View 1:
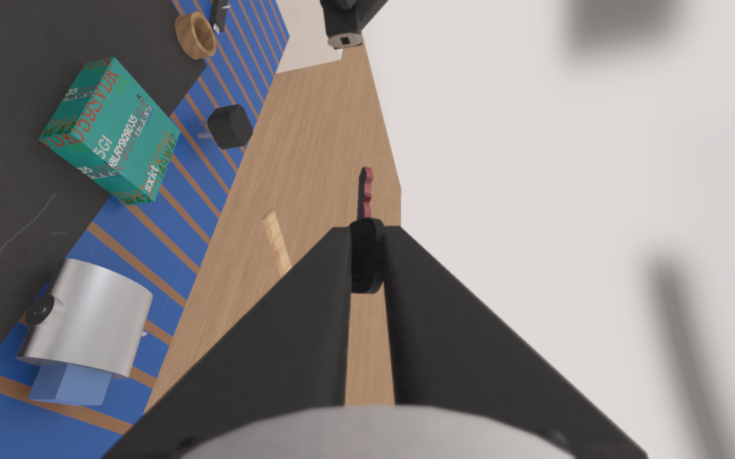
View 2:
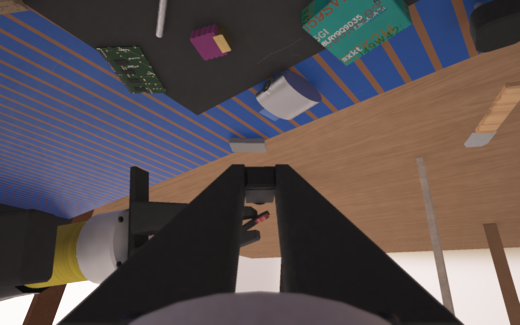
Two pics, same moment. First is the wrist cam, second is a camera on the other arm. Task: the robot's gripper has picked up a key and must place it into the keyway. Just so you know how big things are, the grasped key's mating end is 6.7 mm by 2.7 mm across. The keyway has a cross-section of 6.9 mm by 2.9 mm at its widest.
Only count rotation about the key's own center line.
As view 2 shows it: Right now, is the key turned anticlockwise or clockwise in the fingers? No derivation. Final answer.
anticlockwise
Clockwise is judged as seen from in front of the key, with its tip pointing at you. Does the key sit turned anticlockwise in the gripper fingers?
yes
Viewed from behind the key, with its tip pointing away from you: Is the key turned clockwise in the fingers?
yes
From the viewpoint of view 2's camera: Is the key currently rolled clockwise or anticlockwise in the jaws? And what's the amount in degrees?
28 degrees anticlockwise
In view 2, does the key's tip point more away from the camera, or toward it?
toward
